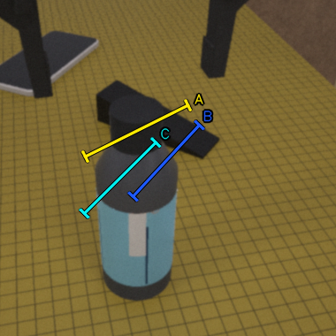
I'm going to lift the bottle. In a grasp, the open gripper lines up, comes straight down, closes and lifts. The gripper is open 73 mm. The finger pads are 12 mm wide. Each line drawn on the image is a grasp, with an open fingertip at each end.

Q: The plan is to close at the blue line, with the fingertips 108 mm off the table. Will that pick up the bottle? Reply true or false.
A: false
